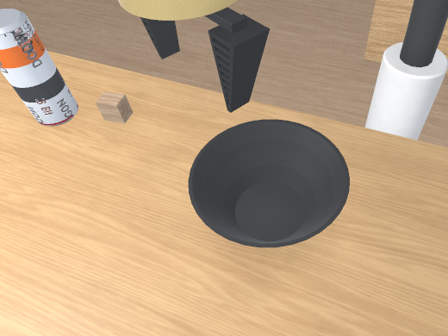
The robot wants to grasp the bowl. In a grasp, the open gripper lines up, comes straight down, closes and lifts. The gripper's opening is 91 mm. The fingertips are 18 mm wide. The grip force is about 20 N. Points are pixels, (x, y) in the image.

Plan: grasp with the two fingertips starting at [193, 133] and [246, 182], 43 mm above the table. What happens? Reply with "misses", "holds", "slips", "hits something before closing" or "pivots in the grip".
pivots in the grip
